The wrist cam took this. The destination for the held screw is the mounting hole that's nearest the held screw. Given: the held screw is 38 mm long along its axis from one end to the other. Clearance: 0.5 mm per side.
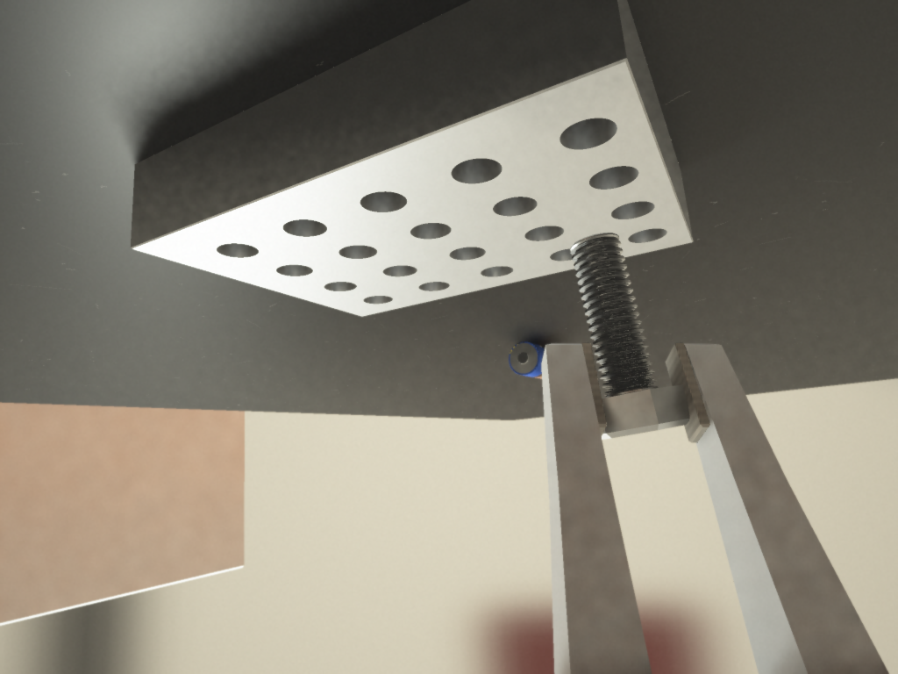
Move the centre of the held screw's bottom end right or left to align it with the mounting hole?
Right
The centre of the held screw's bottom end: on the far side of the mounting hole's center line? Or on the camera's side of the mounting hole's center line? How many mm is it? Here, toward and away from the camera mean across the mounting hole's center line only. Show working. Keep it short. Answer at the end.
Leading end at (593, 242), mounting hole at (588, 134)
Gap along the axis ≈ 19.7 mm
Pushed straight in, it lands at (581, 151)
Its miss has a component of 15.4 px away from the camera
Scale that way ≈ 2.52 px/mm
Offset = 15.4 / 2.52 = 6.1 mm
Final answer: Far side, 6.1 mm
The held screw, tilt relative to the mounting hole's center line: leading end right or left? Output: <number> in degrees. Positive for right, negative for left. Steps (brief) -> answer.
Leading end at (593, 242)
30 mm back along its center line: (631, 391)
If it were straight, that would be at (615, 394)
The difference has a component of 16.2 px right
At about 5.62 px/mm, that's 16.2 / 5.62 = 2.9 mm
Its back end leans asin(2.9 / 30) = 6° that way, so its leading end points left
Final answer: -6
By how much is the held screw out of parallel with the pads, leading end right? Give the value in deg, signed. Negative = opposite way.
-10
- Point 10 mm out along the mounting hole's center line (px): (594, 181)
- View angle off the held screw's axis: 72 degrees
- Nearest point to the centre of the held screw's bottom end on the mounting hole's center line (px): (601, 229)
